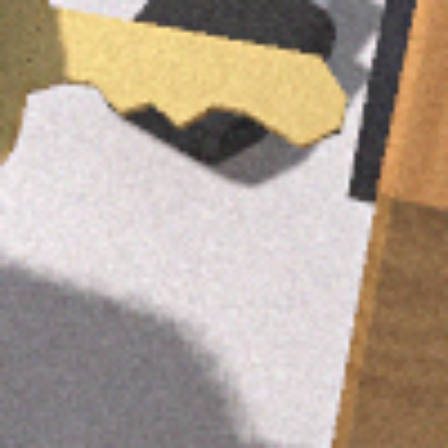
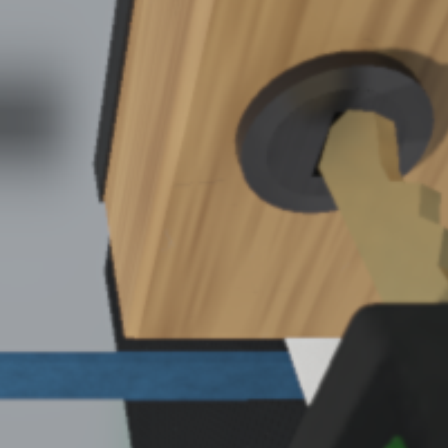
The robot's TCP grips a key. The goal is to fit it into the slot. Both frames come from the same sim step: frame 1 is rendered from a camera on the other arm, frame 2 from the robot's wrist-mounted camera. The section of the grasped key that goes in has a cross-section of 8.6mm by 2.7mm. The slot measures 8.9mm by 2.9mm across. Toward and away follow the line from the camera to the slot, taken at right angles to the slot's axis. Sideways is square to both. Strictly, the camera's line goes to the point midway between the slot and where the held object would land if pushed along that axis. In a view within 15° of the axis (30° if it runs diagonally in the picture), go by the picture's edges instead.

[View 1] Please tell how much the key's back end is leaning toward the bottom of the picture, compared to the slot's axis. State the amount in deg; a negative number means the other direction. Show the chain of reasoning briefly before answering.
Tip at x=344, y=114
30 mm back along its center line: x=5, y=50
If it were straight, that would be at x=6, y=42
The difference has a component of 8.1 px toward the bottom of the picture
At about 11.61 px/mm, that's 8.1 / 11.61 = 0.7 mm
Its back end leans asin(0.7 / 30) = 1° that way, so its tip points toward the top of the picture
Final answer: 1

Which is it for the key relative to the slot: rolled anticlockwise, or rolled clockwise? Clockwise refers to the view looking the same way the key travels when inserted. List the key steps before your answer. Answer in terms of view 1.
Across its tip, its midline runs from x=341, y=129 to x=347, y=99
Matched to the slot, that would run from x=342, y=126 to x=347, y=102
So it's rolled about 27° clockwise
Final answer: clockwise

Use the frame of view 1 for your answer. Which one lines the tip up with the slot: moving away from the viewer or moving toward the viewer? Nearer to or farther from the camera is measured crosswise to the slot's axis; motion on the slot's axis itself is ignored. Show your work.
View 1: tip at x=344, y=114, slot at x=370, y=83
View 2: tip at x=349, y=124, slot at x=335, y=145
Let g be the gap along the axis, d the offset away from view 1's camera, and s the offset downward in view 1
s ≈ 3.1 mm
In view 1 it looks 1.7 mm out along the axis: 1.0 g - 0.02 d = 1.7
In view 2 it looks -1.5 mm out along the axis: 0.7 g + 0.68 d - 0.23 s = -1.5
Solving: g = 1.6 mm, d = -2.8 mm
Final answer: away

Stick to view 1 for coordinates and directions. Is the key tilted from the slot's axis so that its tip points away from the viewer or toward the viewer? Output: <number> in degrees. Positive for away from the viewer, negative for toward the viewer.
-1
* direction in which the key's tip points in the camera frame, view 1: [0.98, 0.17, -0.12]
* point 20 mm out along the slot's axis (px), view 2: x=399, y=285
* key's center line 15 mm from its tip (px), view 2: x=404, y=225
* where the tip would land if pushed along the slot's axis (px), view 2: x=344, y=114
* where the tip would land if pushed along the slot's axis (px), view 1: x=363, y=118
